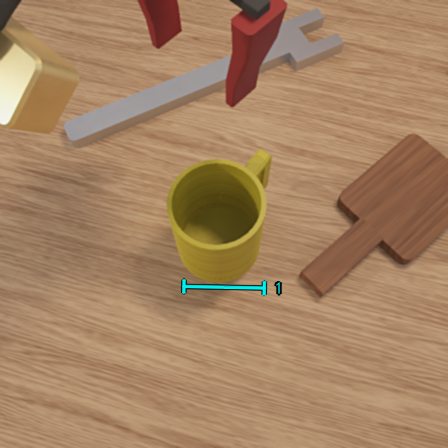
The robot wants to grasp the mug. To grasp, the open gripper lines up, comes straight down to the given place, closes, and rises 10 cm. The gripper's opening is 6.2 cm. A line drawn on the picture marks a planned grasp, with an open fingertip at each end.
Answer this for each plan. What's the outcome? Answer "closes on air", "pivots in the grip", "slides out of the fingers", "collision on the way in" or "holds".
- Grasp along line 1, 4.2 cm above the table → closes on air
